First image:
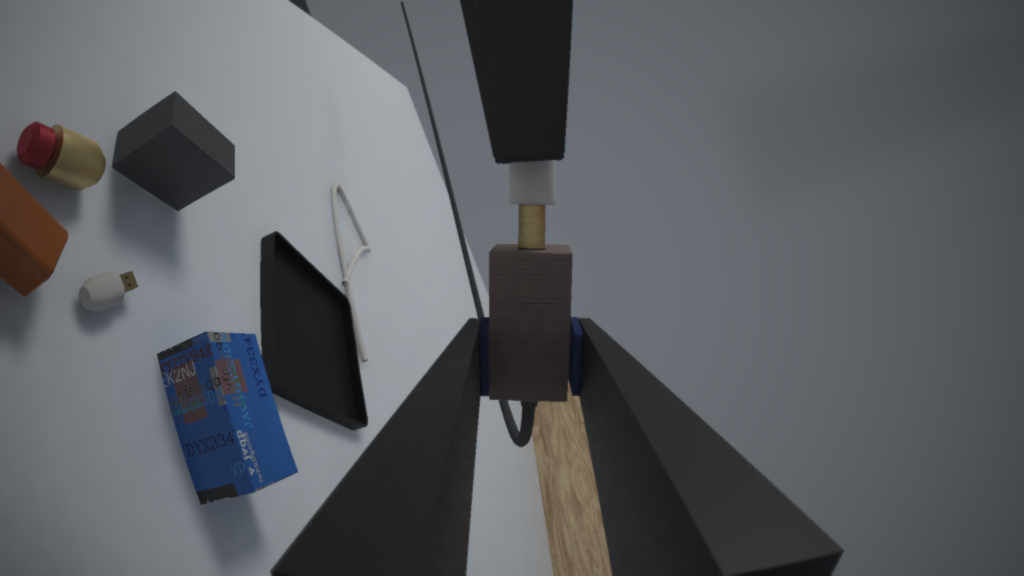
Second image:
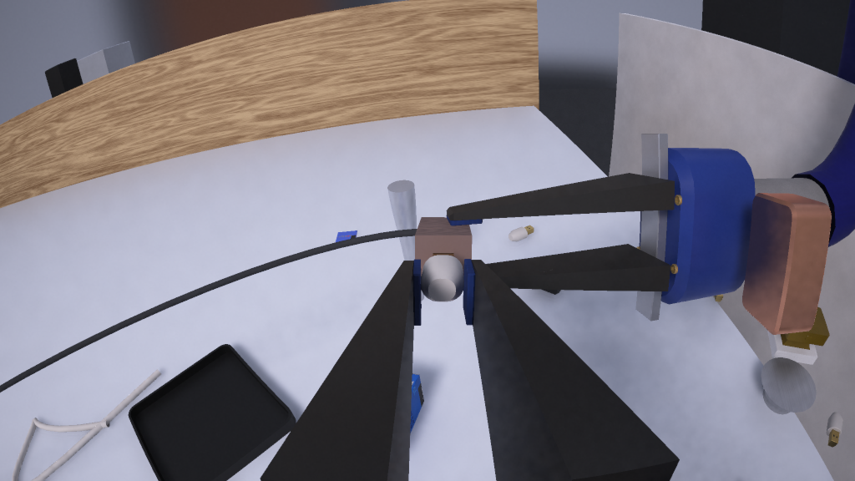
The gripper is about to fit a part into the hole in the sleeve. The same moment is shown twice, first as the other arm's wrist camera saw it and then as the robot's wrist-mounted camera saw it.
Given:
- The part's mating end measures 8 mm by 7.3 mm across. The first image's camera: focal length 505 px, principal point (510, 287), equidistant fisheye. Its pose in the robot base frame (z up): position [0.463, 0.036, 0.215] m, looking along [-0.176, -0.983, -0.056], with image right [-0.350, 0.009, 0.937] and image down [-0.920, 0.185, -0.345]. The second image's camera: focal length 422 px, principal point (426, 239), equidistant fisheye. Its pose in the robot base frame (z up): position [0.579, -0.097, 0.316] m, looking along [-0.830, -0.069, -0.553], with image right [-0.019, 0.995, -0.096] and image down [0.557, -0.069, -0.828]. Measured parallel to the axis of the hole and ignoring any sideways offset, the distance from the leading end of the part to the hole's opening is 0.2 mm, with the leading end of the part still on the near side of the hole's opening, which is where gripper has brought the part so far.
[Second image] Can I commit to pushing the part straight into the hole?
Yes. It's lined up and straight, so push it straight in.
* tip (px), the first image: (531, 247)
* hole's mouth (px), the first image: (531, 248)
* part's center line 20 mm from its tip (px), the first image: (532, 175)
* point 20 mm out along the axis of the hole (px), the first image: (532, 175)
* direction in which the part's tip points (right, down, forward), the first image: [-0.01, 0.98, 0.18]
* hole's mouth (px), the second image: (443, 262)
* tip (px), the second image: (443, 262)
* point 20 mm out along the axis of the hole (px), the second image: (442, 278)
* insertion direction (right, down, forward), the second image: [0.05, -0.23, 0.97]
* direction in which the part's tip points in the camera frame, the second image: [0.05, -0.22, 0.97]
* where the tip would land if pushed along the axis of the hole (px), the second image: (443, 262)
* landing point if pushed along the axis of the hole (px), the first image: (531, 248)
